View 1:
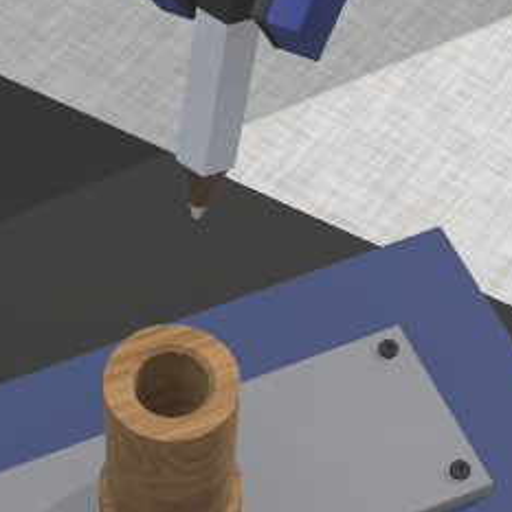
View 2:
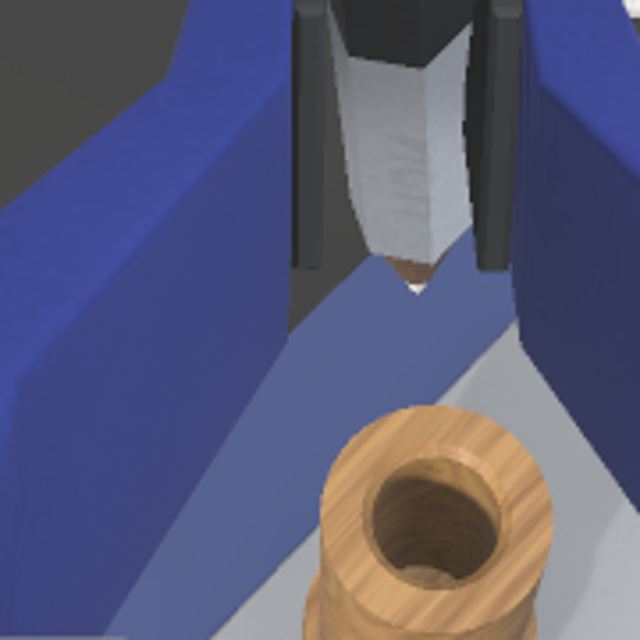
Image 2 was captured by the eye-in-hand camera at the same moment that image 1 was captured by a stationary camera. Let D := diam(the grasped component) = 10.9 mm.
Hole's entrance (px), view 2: (436, 515)
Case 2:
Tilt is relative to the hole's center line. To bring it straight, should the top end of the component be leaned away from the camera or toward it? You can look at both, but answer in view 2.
Lean it 2.8 degrees away from the camera.
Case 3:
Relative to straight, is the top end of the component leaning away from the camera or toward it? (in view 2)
It leans 2.8 degrees toward the camera.
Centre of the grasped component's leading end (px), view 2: (417, 287)
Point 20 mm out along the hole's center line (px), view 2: (446, 452)
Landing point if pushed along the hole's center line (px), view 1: (190, 396)
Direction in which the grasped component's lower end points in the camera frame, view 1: [-0.06, 0.52, 0.85]
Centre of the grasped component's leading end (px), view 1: (196, 216)
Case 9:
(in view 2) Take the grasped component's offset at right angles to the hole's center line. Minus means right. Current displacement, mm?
4.9 mm
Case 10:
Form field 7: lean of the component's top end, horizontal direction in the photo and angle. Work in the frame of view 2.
Left, 3.6°
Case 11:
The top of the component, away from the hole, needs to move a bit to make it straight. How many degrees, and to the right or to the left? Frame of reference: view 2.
3.6° to the right
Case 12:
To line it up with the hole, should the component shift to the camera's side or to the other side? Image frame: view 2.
the camera's side
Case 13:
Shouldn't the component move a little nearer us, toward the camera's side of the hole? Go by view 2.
Yes
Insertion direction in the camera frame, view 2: [-0.02, 0.55, 0.83]
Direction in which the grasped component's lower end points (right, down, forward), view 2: [0.05, 0.52, 0.85]
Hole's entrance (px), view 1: (171, 381)
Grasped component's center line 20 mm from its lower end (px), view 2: (411, 195)
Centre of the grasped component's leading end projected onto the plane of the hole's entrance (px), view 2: (395, 501)
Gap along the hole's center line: 0.0581 m
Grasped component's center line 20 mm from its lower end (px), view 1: (208, 139)
